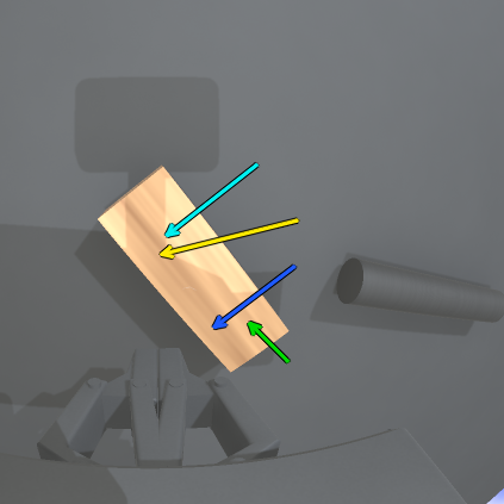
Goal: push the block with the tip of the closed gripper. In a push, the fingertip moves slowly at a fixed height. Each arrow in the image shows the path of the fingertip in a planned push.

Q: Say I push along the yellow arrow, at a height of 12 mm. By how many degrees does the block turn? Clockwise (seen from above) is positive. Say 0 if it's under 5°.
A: -41
